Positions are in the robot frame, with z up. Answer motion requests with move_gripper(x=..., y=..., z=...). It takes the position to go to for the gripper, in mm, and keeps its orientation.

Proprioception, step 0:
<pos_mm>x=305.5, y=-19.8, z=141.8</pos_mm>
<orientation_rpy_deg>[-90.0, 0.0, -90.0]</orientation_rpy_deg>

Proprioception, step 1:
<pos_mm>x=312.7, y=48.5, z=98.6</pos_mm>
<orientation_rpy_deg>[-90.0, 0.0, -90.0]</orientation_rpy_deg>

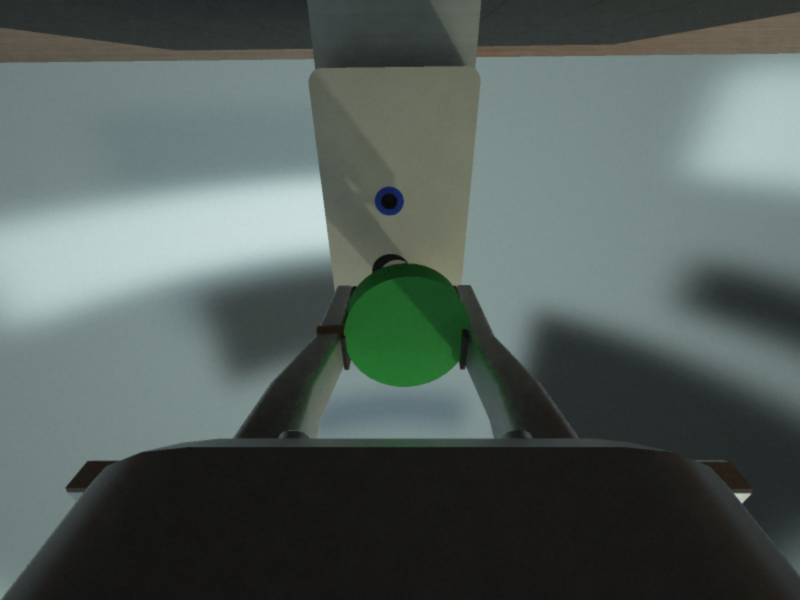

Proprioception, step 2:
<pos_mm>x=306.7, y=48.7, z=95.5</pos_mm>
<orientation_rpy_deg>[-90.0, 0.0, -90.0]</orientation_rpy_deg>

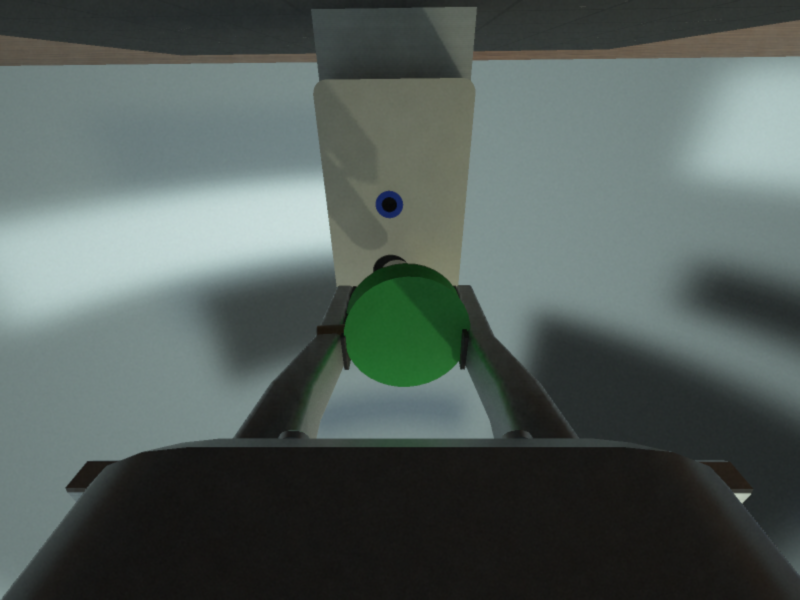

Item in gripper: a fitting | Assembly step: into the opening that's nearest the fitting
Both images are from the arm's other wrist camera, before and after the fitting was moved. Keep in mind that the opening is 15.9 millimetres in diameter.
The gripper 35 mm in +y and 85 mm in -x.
move_gripper(x=221.7, y=83.7, z=95.5)
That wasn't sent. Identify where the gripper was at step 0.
x=305.5, y=-19.8, z=141.8
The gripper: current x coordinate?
306.7
